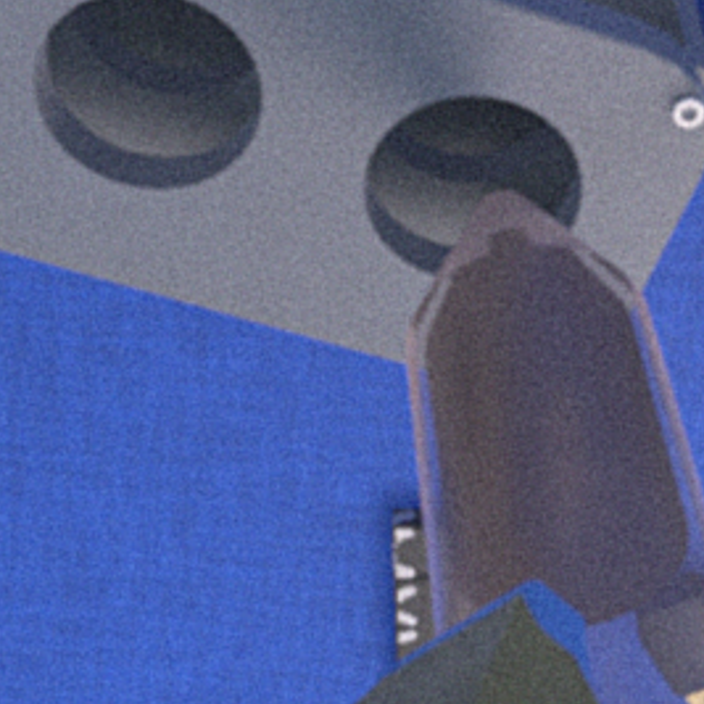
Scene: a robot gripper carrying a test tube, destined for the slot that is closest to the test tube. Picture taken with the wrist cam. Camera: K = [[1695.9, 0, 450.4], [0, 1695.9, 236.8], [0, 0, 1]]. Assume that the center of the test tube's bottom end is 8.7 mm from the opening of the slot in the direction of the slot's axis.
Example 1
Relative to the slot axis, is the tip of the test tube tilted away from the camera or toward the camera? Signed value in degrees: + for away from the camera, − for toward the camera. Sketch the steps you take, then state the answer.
If it were straight, the test tube would be seen about 33° from end-on
It's seen about 37° from end-on
Its rear end leans 37 - 33 = 4° away from the camera, so its tip points toward the camera
Answer: -4
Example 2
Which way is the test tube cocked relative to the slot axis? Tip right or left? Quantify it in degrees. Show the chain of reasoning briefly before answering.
Tip at (503, 213)
50 mm back along its center line: (566, 533)
If it were straight, that would be at (518, 515)
The difference has a component of 48.7 px right
At about 11.02 px/mm, that's 48.7 / 11.02 = 4.4 mm
Its rear end leans asin(4.4 / 50) = 5° that way, so its tip points left
Answer: left, 5°
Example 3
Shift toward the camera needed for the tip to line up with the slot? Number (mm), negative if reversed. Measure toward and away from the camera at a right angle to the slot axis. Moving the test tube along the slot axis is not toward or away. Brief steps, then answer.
Tip at (503, 213), slot at (472, 191)
Gap along the axis ≈ 8.7 mm
Pushed straight in, it lands at (501, 173)
Its miss has a component of 17.3 px toward the camera
Scale that way ≈ 7.09 px/mm
Offset = 17.3 / 7.09 = 2.4 mm
Answer: -2.4
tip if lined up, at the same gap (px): (473, 232)
